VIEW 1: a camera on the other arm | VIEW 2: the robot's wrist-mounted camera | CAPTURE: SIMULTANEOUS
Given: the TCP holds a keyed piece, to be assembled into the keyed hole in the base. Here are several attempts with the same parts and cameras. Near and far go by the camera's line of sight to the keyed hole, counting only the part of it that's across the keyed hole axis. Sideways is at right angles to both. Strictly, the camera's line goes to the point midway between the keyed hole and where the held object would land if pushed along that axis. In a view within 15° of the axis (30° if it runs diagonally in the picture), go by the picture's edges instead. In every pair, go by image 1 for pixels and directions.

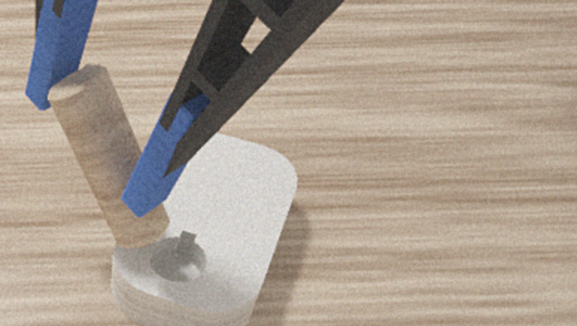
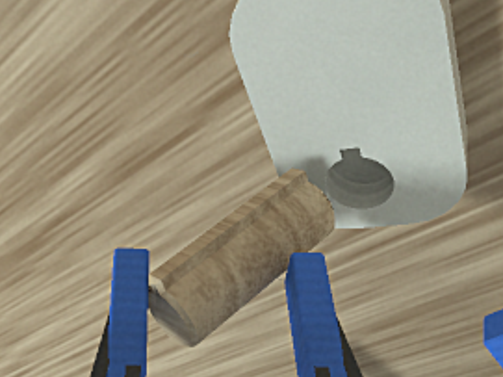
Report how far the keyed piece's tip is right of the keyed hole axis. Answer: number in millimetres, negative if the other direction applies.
-8.7
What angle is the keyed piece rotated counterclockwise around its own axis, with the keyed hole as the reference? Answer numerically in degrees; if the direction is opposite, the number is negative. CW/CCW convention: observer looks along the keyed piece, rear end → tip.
+3.2
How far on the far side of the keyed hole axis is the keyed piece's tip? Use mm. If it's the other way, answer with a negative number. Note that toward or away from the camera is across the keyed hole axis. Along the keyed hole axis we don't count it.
+2.0
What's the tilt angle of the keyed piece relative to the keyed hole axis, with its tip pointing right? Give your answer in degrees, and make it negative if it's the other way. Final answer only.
+28.0
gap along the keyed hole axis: 5.0 mm

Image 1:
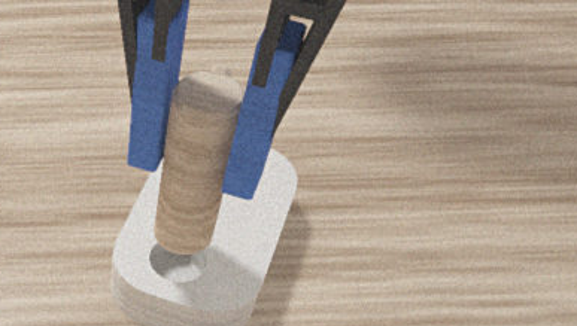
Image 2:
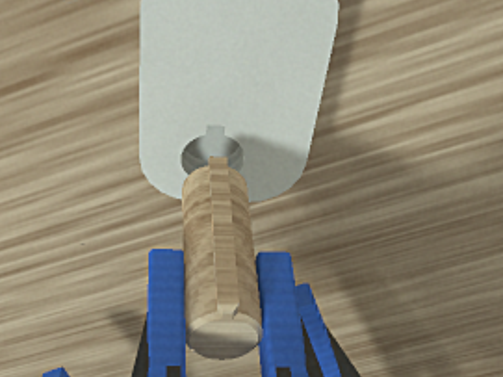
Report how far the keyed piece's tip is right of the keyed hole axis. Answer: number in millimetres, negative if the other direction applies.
0.0
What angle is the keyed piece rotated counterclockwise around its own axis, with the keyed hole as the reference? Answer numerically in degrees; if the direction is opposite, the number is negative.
0.0
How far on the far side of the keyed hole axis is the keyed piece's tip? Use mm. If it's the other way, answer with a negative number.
0.0
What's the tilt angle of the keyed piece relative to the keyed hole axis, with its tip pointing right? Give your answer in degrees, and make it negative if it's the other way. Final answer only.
0.0
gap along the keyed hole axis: 8.8 mm

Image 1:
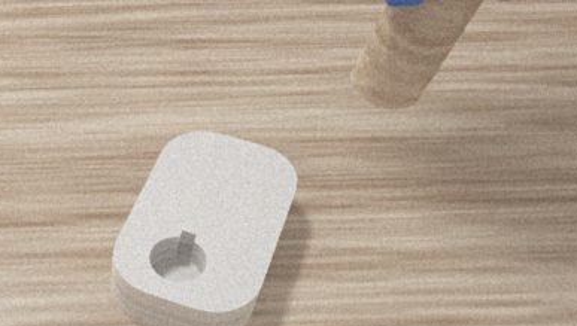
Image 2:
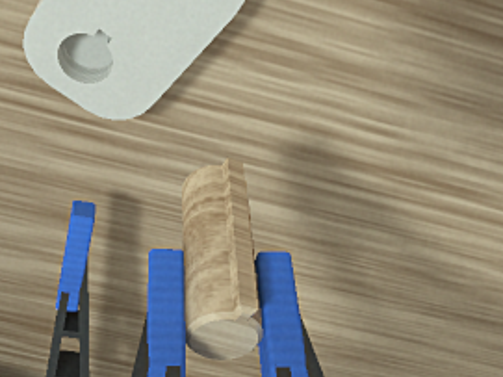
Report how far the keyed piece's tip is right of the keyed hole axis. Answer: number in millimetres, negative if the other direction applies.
+29.4
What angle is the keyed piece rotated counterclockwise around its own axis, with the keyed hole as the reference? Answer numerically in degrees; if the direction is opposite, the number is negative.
+12.3
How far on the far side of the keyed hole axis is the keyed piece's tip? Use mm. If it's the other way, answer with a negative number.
+17.0
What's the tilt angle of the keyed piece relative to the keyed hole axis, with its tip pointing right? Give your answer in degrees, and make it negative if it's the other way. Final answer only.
-6.1
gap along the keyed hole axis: 43.3 mm

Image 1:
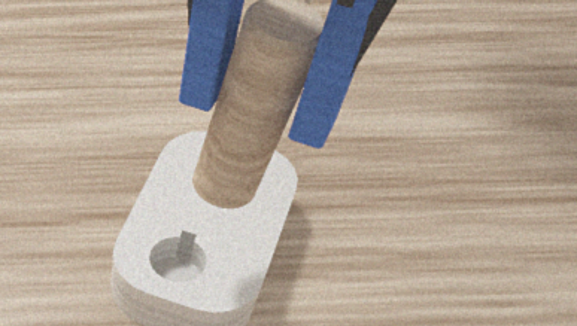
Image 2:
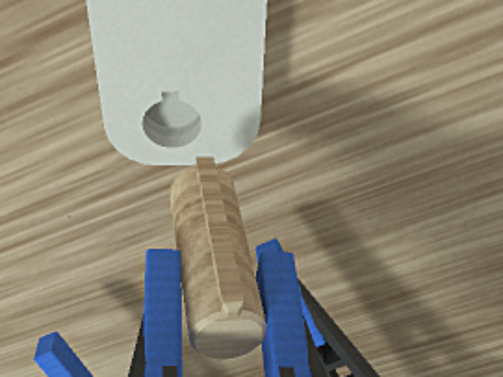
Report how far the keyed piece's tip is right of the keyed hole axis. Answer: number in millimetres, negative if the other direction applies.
+6.3
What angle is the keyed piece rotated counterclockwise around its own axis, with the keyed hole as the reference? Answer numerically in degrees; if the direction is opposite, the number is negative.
-4.6
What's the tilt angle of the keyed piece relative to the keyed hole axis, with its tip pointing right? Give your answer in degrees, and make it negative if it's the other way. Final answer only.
-5.3
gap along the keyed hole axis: 24.1 mm

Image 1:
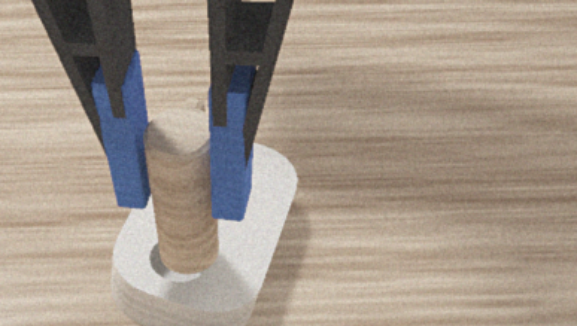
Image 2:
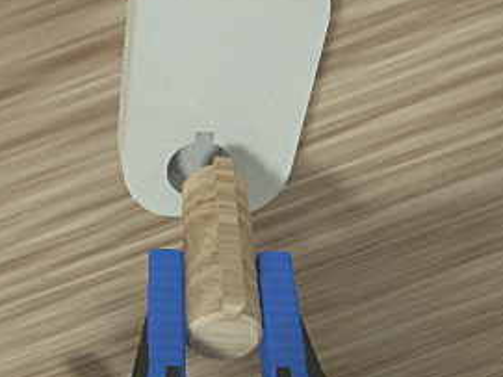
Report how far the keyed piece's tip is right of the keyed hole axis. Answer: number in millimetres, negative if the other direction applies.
+2.2
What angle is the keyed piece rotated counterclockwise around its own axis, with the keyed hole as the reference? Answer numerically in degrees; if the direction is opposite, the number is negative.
-1.7
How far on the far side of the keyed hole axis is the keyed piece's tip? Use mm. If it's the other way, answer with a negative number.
-1.5
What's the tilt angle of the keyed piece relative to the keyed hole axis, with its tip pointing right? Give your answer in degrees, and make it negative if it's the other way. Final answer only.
+9.5
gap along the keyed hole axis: 4.8 mm
